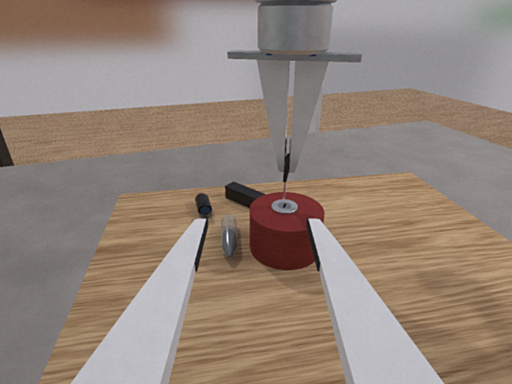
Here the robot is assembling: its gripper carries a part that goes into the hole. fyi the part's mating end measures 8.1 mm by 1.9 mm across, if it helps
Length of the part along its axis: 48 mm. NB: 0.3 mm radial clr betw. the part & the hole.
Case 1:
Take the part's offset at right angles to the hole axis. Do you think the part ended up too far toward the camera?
No

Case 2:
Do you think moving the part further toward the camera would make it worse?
No

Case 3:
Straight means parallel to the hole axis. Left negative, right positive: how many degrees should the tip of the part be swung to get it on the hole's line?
2°

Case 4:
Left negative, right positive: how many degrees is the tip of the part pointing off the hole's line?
-2°

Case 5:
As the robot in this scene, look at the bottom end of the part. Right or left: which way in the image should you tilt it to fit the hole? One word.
right

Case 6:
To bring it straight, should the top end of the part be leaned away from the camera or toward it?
Lean it 5 degrees away from the camera.

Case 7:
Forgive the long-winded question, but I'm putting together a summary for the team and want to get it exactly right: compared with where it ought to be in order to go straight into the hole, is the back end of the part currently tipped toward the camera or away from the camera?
Toward

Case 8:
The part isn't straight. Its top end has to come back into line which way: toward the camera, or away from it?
away
